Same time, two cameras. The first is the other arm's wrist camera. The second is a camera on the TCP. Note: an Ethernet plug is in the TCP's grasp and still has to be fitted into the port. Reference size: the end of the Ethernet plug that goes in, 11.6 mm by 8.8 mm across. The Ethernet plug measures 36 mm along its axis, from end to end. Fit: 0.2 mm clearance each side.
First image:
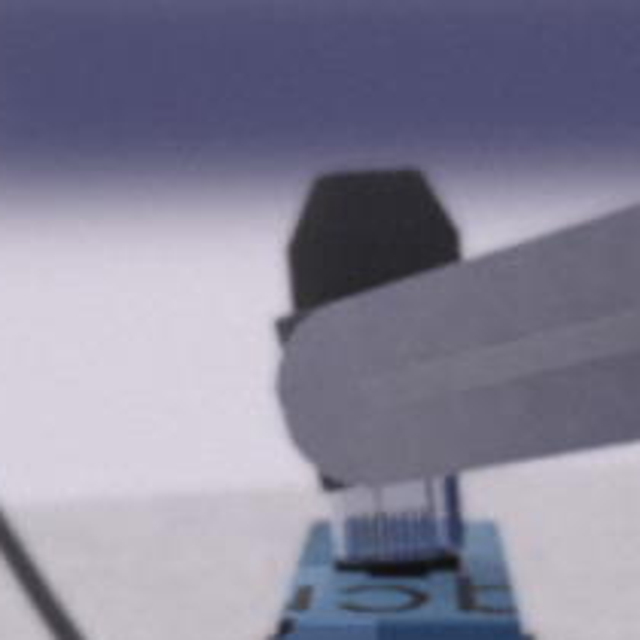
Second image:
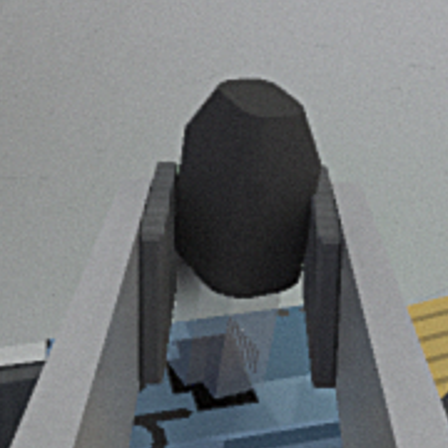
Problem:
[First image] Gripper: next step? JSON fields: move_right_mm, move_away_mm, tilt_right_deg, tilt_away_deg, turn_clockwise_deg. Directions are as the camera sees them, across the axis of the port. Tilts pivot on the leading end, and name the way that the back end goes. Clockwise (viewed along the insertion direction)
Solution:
{"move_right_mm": 0.0, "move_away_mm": 0.0, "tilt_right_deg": 5, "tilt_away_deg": -7, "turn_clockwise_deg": 14}
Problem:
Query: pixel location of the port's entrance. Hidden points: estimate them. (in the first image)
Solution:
(399, 563)
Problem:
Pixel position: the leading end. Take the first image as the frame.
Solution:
(399, 554)
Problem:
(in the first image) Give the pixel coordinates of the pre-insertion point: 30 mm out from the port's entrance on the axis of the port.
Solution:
(398, 247)
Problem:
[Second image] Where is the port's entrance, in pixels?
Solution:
(215, 370)
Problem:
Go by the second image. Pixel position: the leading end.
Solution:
(216, 365)
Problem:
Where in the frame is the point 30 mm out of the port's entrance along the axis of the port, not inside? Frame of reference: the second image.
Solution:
(228, 165)
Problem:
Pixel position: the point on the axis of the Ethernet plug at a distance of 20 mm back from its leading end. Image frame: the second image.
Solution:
(239, 223)
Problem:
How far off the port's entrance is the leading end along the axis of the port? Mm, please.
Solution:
0.9 mm
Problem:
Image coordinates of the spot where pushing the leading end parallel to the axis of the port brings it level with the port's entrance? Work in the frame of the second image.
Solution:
(215, 370)
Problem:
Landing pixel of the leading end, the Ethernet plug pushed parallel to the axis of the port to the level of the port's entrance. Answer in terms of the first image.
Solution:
(399, 563)
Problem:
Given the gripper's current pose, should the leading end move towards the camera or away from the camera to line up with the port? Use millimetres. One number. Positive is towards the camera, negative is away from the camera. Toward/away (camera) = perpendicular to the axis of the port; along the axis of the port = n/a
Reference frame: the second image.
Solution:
0.0
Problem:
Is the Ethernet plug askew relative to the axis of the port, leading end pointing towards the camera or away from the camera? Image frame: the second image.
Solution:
towards
